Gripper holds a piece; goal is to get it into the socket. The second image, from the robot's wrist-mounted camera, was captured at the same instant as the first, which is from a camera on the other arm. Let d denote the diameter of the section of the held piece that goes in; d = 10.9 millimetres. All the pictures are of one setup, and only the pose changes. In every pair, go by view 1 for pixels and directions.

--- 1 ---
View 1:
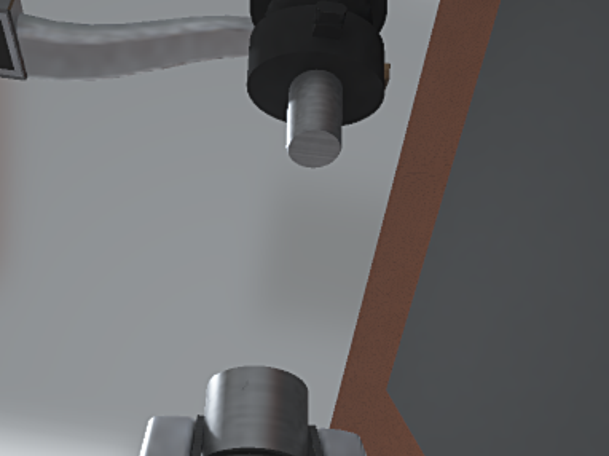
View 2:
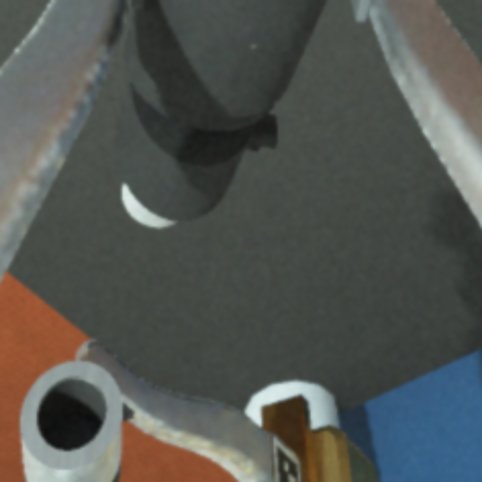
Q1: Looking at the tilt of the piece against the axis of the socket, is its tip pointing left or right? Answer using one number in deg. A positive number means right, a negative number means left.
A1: -1

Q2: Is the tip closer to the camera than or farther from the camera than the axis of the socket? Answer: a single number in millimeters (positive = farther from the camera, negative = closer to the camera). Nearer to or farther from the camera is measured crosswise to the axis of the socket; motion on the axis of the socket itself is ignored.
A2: -11.4

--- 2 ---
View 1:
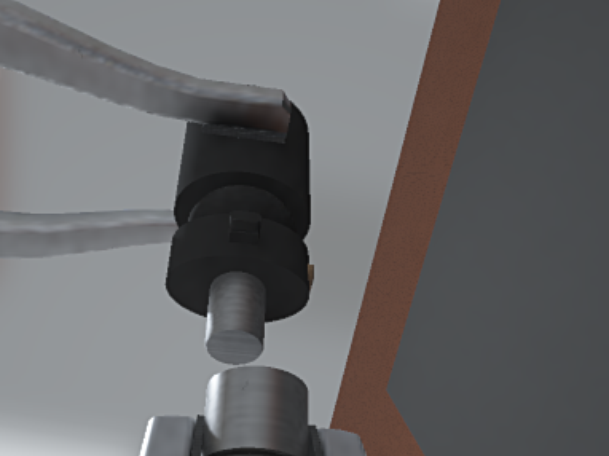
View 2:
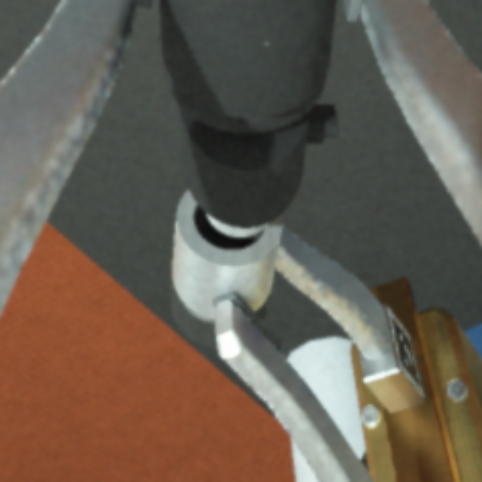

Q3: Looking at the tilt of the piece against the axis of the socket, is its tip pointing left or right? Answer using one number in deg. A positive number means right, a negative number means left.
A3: 0

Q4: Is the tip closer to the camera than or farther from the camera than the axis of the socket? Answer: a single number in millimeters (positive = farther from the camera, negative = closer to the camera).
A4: -1.1

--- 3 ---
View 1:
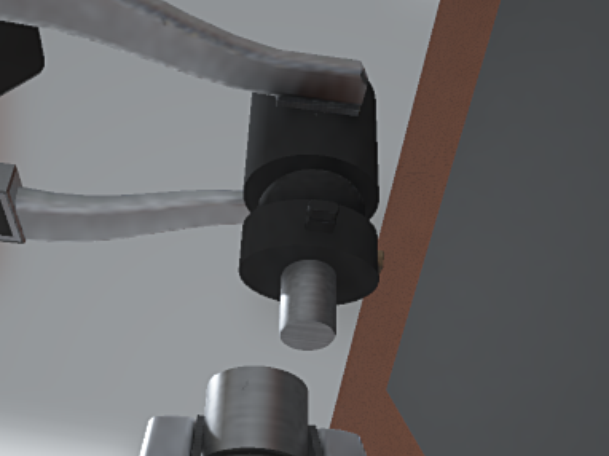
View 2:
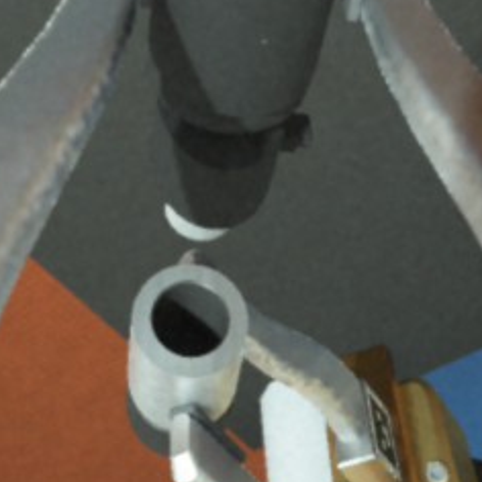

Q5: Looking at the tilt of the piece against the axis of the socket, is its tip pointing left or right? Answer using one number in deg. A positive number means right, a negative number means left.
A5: -1

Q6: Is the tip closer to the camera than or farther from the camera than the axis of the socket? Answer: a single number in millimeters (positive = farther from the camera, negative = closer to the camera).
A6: 1.2

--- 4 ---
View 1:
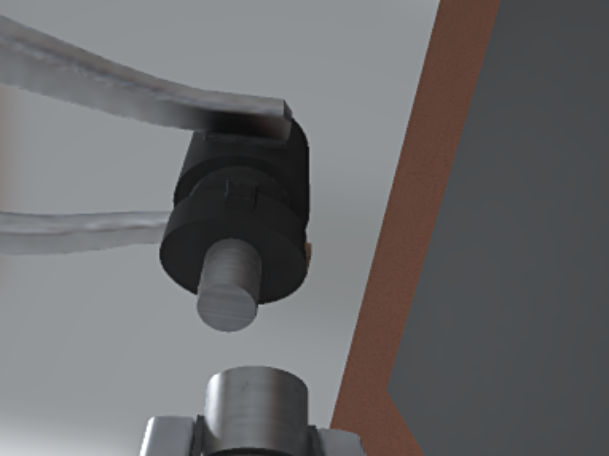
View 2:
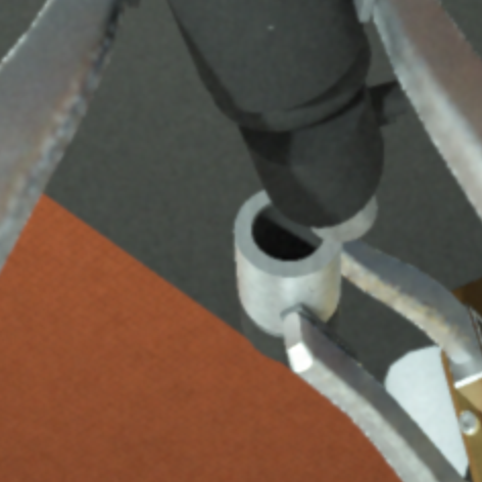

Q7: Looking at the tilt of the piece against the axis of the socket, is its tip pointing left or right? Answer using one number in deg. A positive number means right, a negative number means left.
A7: -2

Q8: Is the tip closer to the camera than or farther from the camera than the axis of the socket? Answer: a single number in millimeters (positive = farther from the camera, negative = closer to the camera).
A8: -8.4
